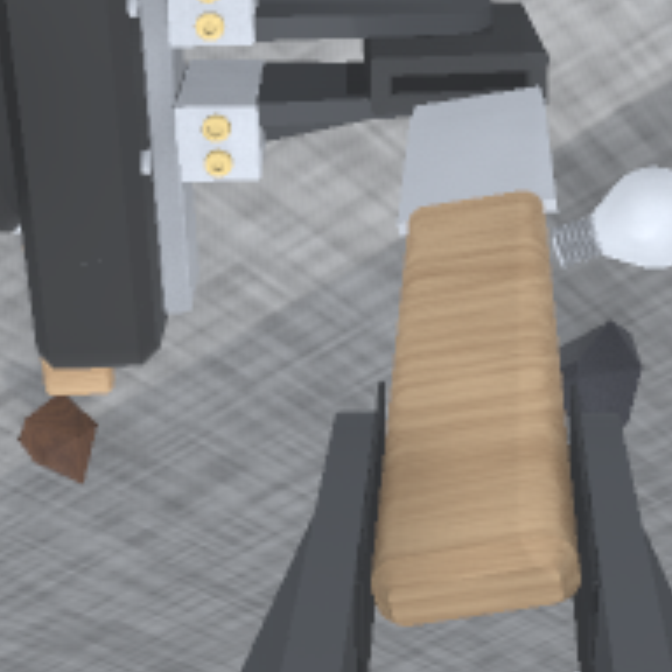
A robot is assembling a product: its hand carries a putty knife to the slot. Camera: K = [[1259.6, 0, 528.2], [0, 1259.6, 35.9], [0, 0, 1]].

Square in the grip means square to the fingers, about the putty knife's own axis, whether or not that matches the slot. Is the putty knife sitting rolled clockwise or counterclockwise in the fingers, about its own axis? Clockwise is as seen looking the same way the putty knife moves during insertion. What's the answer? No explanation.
counterclockwise
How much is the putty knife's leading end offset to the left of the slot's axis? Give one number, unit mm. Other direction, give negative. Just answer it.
-2.3
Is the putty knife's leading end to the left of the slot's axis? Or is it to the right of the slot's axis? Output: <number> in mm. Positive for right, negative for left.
2.3
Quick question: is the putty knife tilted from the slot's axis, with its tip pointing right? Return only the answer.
yes
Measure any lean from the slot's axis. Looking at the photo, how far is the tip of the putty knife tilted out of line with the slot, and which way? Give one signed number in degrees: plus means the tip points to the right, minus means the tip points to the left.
8°
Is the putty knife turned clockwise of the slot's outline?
No.
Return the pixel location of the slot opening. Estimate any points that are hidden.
[460, 83]
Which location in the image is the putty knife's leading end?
[477, 98]
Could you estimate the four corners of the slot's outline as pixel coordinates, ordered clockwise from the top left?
[392, 77], [527, 72], [527, 89], [392, 95]
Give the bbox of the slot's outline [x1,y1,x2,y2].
[392, 72, 527, 95]
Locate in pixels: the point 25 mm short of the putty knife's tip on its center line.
[477, 156]
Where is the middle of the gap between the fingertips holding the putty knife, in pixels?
[476, 444]
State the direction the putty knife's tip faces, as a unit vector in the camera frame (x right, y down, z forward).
[-0.04, -0.37, 0.93]
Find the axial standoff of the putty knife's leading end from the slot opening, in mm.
8.2
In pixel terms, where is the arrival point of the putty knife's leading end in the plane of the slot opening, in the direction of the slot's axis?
[472, 82]
